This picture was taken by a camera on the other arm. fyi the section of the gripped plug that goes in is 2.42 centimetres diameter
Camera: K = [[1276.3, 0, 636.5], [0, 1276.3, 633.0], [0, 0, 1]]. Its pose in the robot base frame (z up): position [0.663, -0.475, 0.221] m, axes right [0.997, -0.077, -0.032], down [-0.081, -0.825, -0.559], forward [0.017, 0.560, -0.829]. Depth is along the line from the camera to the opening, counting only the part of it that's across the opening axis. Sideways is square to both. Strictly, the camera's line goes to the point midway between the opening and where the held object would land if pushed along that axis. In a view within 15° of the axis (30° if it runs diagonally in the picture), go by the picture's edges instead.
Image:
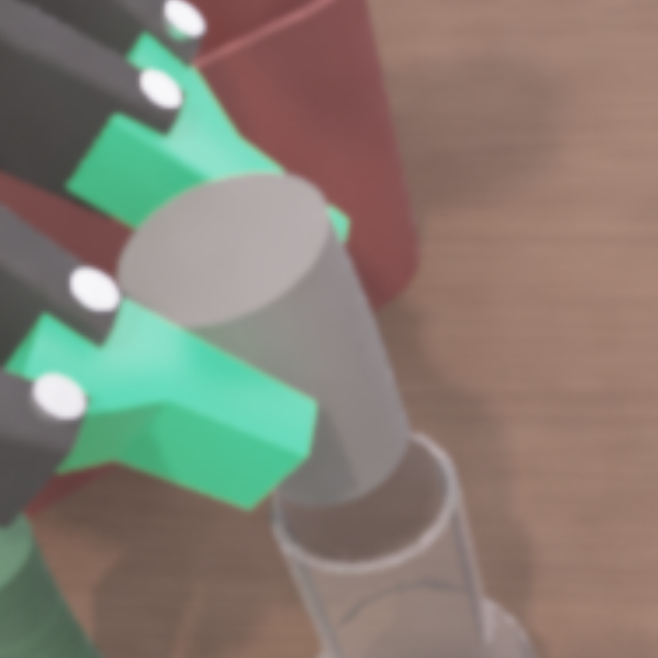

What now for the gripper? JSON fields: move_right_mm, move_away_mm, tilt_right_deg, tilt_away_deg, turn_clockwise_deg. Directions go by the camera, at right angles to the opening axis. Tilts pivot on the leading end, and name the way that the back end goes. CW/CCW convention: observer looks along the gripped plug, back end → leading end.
{"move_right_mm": 1.4, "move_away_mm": -2.1, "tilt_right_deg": 8, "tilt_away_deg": -1, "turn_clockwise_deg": 0}
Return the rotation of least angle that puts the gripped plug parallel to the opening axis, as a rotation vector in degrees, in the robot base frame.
[-1, 8, 0]
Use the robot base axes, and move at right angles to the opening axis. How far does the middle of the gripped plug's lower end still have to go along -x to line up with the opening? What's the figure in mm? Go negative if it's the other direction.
-1.9
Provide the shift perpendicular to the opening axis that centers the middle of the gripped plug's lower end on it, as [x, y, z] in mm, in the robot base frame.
[1.9, -1.6, 0.0]
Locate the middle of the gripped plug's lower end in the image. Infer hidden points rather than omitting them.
x=337, y=446
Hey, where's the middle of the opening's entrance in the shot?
x=363, y=494
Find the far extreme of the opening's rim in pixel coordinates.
x=344, y=436
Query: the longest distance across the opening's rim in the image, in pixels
173 px
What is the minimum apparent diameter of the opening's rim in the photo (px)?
127 px
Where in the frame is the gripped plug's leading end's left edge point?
x=267, y=474
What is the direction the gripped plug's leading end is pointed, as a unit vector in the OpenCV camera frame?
[0.17, 0.52, 0.84]
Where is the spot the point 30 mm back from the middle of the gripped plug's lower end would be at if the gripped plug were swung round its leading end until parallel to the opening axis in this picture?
x=280, y=275
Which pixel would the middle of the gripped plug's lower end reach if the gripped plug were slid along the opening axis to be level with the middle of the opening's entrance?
x=350, y=487
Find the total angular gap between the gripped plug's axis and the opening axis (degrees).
8°
